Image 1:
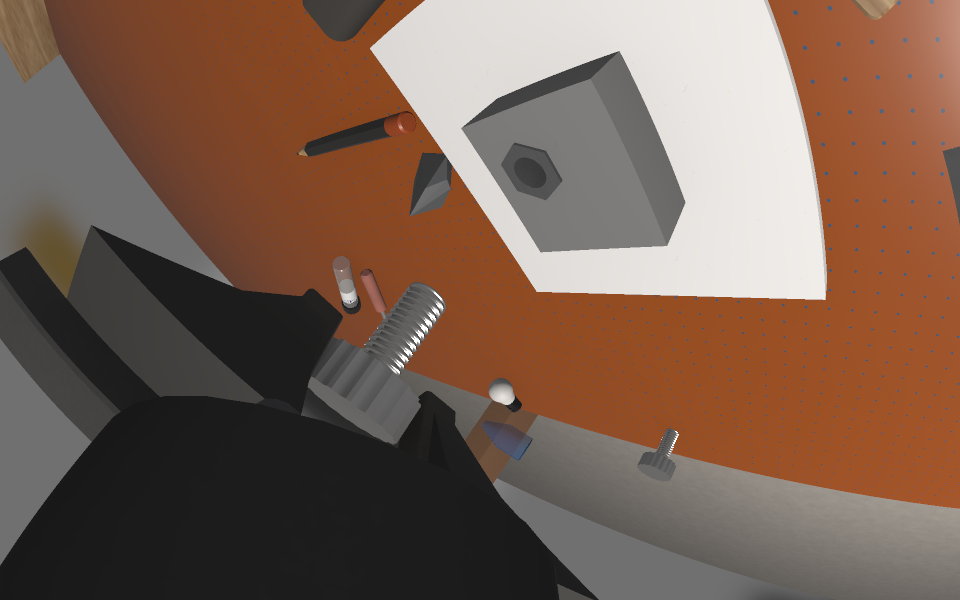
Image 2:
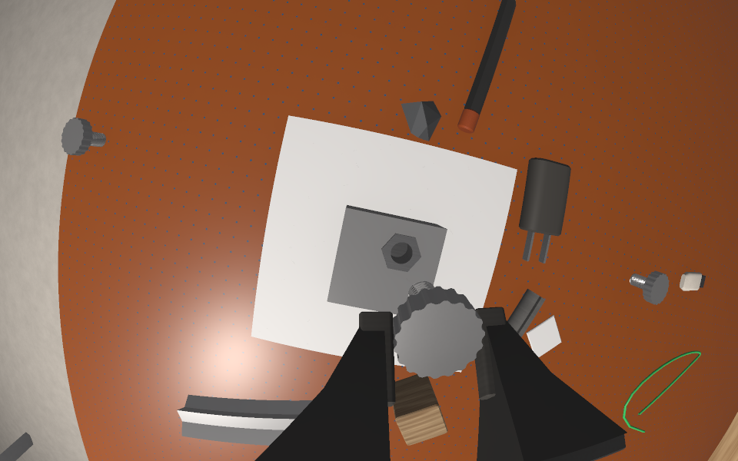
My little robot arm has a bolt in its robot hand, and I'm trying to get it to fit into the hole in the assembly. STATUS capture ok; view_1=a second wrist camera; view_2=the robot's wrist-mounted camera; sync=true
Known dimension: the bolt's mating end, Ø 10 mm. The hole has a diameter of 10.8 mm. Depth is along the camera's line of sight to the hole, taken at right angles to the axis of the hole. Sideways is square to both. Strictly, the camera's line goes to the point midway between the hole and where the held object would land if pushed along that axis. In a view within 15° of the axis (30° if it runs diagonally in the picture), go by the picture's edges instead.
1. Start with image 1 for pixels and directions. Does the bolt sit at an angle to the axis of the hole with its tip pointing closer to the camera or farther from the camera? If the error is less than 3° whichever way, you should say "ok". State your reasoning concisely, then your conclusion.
If it were straight, the bolt would be seen about 68° from end-on
It's seen about 64° from end-on
Its back end leans 68 - 64 = 4° closer to the camera, so its tip points farther from the camera
So: farther

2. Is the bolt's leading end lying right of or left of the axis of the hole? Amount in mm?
right, 1.0 mm

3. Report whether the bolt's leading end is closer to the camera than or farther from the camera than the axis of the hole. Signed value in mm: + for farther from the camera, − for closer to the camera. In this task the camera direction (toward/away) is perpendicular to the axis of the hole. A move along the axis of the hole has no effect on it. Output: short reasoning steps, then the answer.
Image 1: tip at (428, 296), hole at (529, 173)
Image 2: tip at (422, 293), hole at (401, 253)
Let g be the gap along the axis, d the offset away from image 1's camera, and s the offset to the right in image 1
s ≈ 1.0 mm
In image 1 it looks 35.1 mm out along the axis: 0.73 g + 0.68 d = 35.1
In image 2 it looks 15.4 mm out along the axis: 0.25 g - 0.9 d - 0.34 s = 15.4
Solving: g = 51.1 mm, d = -3.3 mm
So: -3.3

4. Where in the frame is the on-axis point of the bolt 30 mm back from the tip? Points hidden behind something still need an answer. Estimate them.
(349, 405)

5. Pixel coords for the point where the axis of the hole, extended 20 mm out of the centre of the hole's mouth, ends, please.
(493, 214)

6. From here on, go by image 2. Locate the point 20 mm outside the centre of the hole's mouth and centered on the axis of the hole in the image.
(408, 262)

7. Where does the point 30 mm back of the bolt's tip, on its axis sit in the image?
(439, 339)

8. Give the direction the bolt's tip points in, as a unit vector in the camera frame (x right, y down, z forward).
[0.00, -0.21, 0.98]

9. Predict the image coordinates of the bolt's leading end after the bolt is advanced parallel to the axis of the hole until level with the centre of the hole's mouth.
(401, 260)

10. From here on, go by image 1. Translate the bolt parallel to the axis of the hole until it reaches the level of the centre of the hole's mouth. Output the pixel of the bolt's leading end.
(537, 169)
